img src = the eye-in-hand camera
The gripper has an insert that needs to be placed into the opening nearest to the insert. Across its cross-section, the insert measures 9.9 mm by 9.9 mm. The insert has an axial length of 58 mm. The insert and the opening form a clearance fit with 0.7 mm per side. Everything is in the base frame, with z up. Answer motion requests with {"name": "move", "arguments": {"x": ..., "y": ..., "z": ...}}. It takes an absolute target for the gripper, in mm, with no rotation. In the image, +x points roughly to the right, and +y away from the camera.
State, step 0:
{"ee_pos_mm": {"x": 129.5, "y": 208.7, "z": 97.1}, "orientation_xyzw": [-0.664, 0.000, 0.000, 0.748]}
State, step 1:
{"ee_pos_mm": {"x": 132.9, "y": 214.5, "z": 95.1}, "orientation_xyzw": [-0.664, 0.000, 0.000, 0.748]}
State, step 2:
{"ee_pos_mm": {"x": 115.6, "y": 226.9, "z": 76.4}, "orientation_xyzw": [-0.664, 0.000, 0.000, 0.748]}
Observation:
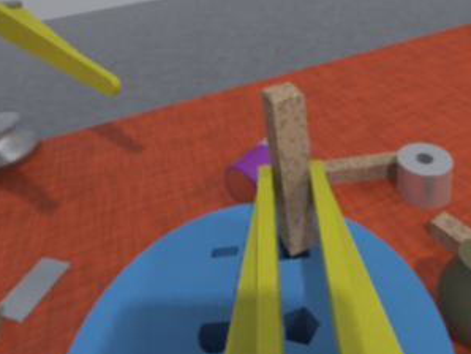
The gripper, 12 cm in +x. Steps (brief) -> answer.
Now at {"x": 115.6, "y": 226.9, "z": 76.4}
Move by {"x": 120.0, "y": 0.0, "z": 0.0}
x: 115.6 + 120.0 = 235.6
y: 226.9 + 0.0 = 226.9
z: 76.4 + 0.0 = 76.4
=> {"name": "move", "arguments": {"x": 235.6, "y": 226.9, "z": 76.4}}
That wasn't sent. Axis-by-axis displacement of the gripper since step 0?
{"x": -13.9, "y": 18.2, "z": -20.7}
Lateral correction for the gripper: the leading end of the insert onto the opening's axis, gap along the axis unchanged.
{"name": "move", "arguments": {"x": 113.5, "y": 226.7, "z": 76.4}}
